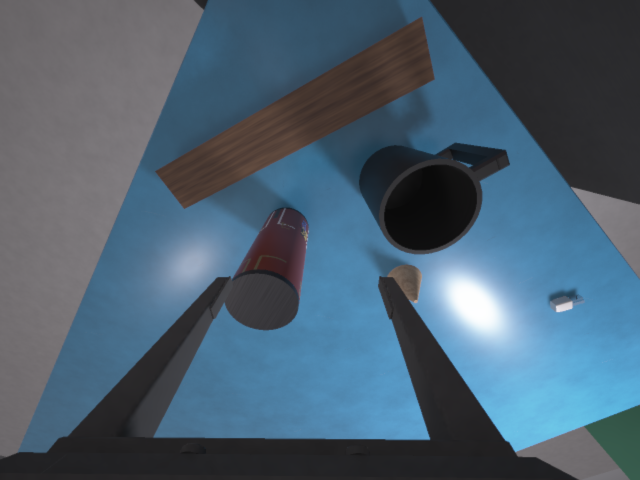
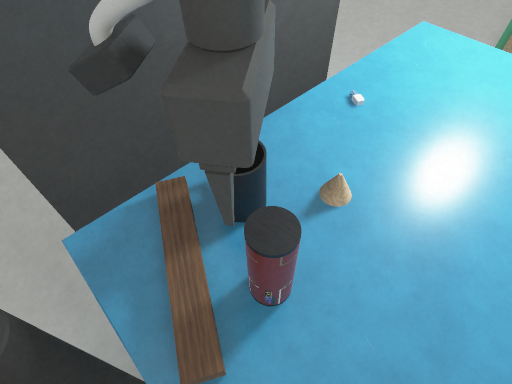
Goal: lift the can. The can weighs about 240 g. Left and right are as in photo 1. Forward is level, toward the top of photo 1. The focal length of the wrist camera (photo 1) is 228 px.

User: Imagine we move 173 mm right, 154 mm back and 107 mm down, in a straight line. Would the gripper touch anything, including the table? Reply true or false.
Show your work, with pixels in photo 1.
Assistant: Path of the gripper's tip: (305, 281) to (450, 328)
Height above the table: 155 mm to 48 mm
After 51 mm, a finger hits the can at (297, 298).
Answer: true

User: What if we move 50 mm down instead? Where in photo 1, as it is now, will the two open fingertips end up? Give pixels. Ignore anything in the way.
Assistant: (255, 240) and (364, 240)

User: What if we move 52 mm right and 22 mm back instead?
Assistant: (323, 310) and (460, 310)

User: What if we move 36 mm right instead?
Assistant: (296, 280) and (443, 280)

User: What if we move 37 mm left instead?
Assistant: (167, 280) and (312, 280)
